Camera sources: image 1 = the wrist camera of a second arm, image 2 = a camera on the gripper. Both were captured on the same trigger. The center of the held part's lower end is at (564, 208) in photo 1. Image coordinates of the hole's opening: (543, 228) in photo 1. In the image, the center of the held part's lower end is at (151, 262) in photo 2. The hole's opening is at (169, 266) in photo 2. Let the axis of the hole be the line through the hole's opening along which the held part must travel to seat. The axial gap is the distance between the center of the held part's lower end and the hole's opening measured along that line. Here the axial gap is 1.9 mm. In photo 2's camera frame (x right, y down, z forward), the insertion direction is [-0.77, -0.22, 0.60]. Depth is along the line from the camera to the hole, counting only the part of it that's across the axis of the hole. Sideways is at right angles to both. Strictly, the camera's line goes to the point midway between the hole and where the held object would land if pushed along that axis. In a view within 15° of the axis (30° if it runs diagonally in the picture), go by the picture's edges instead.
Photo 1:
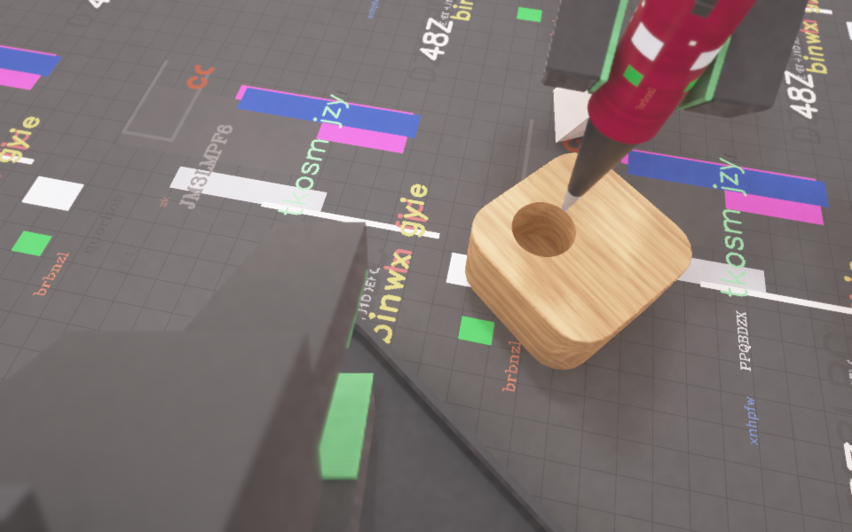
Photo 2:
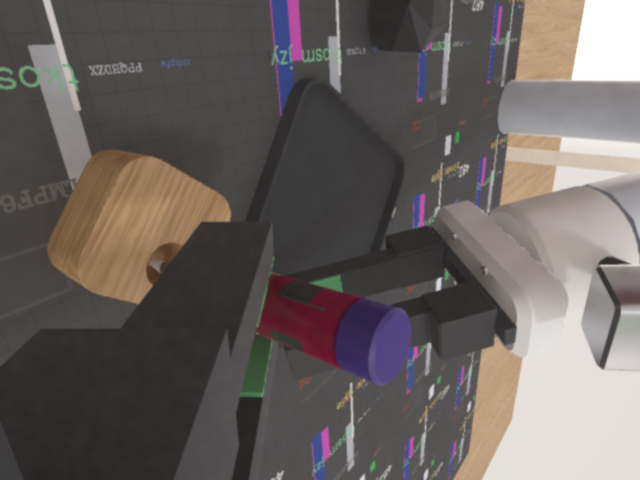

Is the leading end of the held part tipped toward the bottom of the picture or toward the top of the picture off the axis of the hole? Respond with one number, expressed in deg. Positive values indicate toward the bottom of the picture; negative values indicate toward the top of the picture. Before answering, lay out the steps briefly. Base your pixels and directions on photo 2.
Leading end at (151, 262)
50 mm back along its center line: (228, 289)
If it were straight, that would be at (229, 300)
The difference has a component of 9.3 px toward the top of the picture
At about 3.06 px/mm, that's 9.3 / 3.06 = 3.0 mm
Its rear end leans asin(3.0 / 50) = 3° that way, so its leading end points toward the bottom of the picture
Answer: +3
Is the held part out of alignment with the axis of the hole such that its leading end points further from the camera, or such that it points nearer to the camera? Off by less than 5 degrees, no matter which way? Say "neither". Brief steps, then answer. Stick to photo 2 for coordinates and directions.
Leading end at (151, 262)
50 mm back along its center line: (228, 289)
If it were straight, that would be at (229, 300)
The difference has a component of 6.2 px nearer to the camera
At about 2.16 px/mm, that's 6.2 / 2.16 = 2.9 mm
Its rear end leans asin(2.9 / 50) = 3° that way, so its leading end points further from the camera
Answer: neither
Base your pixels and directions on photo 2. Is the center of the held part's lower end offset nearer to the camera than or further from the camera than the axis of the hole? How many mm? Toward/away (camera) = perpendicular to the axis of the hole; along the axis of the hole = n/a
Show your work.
Photo 2: leading end at (151, 262), hole at (169, 266)
Photo 1: leading end at (564, 208), hole at (543, 228)
Let g be the gap along the axis, d the offset away from photo 2's camera, and s the offset downward in photo 2
s ≈ 1.9 mm
In photo 2 it looks -6.7 mm out along the axis: 0.59 g + 0.81 d - 0.01 s = -6.7
In photo 1 it looks 8.5 mm out along the axis: 0.55 g - 0.7 d + 0.45 s = 8.5
Solving: g = 1.8 mm, d = -9.5 mm
Answer: 9.5 mm nearer
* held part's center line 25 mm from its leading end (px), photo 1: (593, 161)
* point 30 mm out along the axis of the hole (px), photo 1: (567, 172)
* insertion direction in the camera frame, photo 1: [-0.01, 0.45, 0.89]
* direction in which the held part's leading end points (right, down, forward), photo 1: [-0.10, 0.43, 0.90]
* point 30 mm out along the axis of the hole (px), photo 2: (212, 286)
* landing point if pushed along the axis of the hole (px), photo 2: (149, 261)
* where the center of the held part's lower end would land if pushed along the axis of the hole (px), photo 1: (562, 211)
